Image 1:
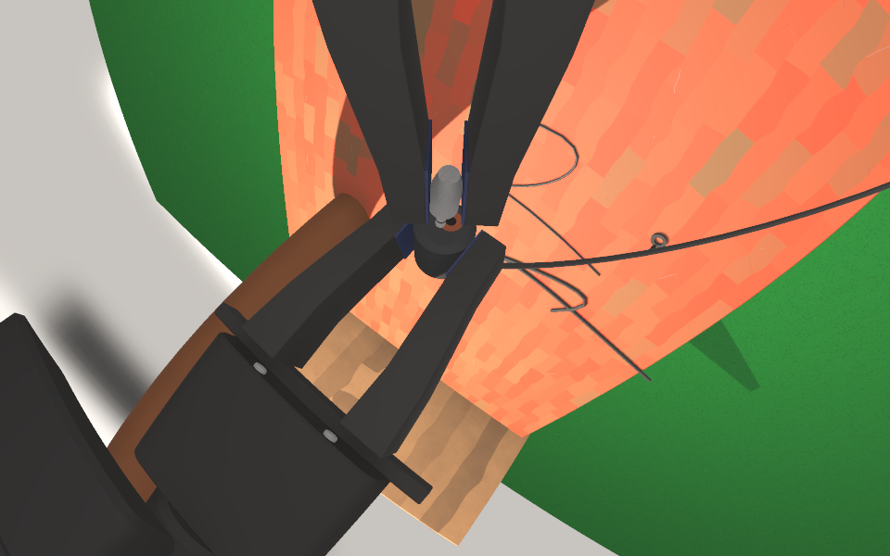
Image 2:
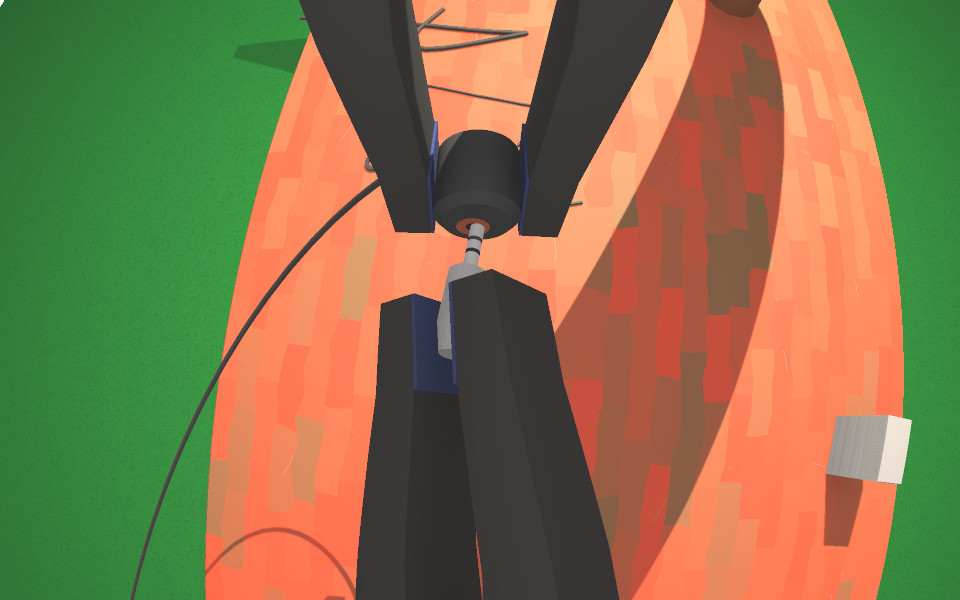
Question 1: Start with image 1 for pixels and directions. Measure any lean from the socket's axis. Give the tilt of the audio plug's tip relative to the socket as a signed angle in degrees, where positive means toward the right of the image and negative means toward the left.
-3°
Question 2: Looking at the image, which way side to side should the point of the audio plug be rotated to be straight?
Right
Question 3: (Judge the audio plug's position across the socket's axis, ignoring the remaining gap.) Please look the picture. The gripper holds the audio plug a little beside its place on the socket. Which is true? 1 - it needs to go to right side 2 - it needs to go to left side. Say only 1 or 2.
1
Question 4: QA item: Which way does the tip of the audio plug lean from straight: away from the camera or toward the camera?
The tip leans 10° away from the camera.
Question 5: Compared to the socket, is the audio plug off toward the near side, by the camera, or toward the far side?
Toward the near side, 3.1 mm.
